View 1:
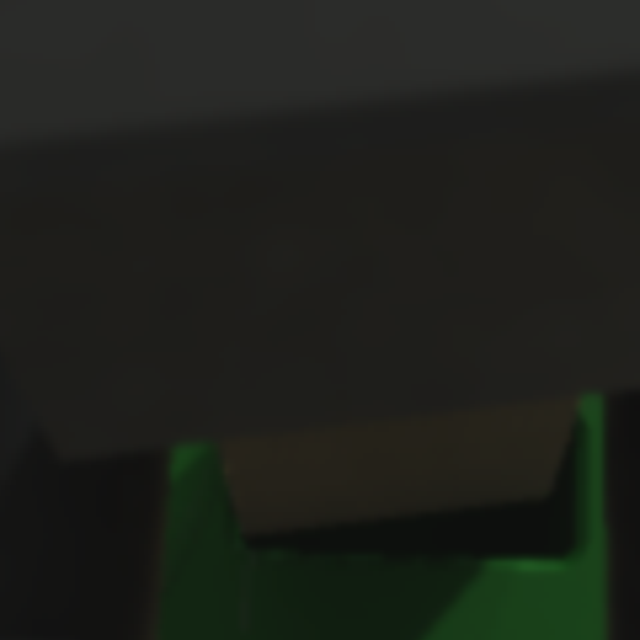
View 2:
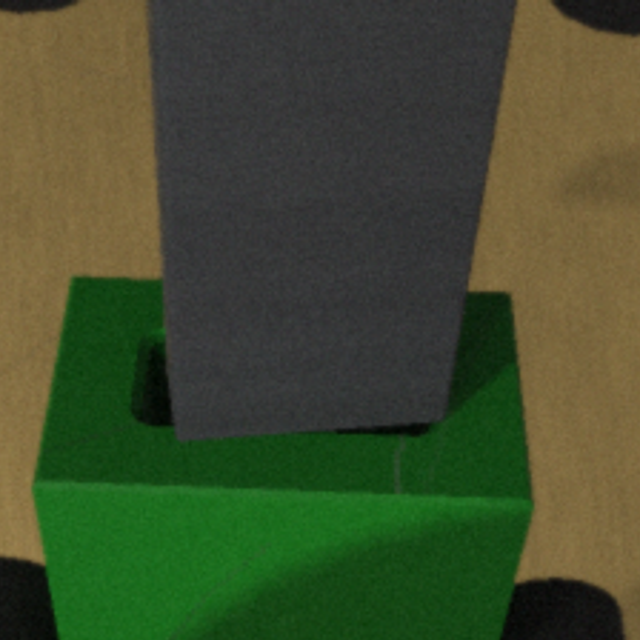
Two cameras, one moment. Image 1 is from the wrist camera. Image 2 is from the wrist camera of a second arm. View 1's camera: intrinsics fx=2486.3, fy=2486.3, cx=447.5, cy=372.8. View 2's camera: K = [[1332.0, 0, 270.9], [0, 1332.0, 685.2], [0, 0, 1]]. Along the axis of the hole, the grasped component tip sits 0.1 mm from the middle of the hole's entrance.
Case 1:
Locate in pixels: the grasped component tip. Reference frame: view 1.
(388, 456)

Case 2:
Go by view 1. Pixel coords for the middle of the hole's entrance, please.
(409, 482)

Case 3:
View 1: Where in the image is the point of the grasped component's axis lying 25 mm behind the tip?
(392, 350)

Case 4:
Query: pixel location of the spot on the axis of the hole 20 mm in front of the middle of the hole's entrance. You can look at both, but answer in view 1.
(415, 403)

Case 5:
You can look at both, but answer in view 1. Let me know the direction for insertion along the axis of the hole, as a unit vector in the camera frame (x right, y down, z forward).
[-0.03, 0.25, 0.97]

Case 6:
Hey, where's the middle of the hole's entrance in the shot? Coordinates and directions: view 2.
(287, 380)

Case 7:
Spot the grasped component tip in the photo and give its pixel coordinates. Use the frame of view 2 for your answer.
(305, 394)

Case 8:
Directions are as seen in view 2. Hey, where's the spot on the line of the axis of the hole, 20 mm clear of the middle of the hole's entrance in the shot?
(297, 125)

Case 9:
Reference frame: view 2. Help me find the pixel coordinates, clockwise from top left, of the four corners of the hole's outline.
(149, 333), (428, 344), (432, 430), (138, 418)

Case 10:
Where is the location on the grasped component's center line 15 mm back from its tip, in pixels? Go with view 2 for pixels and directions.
(315, 211)

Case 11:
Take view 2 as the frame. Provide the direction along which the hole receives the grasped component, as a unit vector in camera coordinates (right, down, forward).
[-0.02, 0.57, 0.82]

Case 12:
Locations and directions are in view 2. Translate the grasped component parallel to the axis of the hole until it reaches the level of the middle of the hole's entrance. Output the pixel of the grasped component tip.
(305, 395)

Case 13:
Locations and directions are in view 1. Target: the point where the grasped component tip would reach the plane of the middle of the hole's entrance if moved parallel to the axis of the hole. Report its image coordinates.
(388, 457)

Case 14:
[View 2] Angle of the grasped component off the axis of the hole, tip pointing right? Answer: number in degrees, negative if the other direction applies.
0.0

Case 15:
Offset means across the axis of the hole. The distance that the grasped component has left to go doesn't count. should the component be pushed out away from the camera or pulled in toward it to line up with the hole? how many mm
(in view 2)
pushed out away from the camera, 1 mm

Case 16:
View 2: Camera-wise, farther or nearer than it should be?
Nearer

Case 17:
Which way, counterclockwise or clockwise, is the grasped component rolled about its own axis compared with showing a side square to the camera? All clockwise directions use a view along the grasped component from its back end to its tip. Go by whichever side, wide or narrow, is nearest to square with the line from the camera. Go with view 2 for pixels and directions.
Counterclockwise

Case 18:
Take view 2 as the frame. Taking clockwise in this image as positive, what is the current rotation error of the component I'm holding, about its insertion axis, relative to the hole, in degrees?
-9.2°

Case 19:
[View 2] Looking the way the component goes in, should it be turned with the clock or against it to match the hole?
With it

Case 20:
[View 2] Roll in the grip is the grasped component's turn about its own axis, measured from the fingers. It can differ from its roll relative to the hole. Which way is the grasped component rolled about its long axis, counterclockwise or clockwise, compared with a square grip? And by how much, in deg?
Counterclockwise, 9.2 degrees
